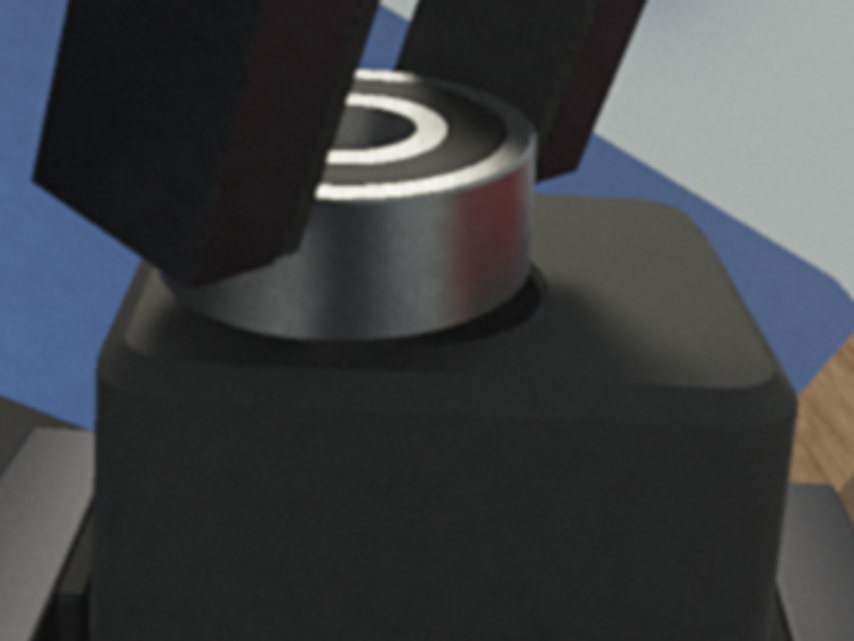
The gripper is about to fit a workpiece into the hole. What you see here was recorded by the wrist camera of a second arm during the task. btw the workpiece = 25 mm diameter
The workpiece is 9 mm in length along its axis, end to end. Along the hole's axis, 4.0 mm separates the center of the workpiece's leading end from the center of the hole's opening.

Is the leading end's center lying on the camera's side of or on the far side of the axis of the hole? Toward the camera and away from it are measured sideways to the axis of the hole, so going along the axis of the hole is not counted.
Camera's side
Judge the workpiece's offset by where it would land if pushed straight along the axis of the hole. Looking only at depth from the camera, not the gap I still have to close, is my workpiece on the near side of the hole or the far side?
It's on the near side.
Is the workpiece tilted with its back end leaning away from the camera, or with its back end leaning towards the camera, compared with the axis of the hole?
Towards
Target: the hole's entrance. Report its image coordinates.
(366, 275)
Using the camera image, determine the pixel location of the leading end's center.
(345, 253)
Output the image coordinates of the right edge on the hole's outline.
(541, 283)
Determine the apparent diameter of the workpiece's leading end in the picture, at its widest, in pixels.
373 px
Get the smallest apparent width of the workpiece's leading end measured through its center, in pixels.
154 px
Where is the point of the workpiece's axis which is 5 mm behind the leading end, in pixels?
(346, 184)
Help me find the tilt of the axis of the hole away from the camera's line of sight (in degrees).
69 deg
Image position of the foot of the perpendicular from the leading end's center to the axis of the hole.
(370, 222)
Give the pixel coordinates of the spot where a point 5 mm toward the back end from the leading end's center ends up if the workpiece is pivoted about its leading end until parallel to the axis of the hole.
(349, 183)
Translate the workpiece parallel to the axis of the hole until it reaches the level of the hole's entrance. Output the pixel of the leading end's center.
(342, 310)
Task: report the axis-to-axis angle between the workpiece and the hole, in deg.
5 deg
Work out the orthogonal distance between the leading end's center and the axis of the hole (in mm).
7.1 mm
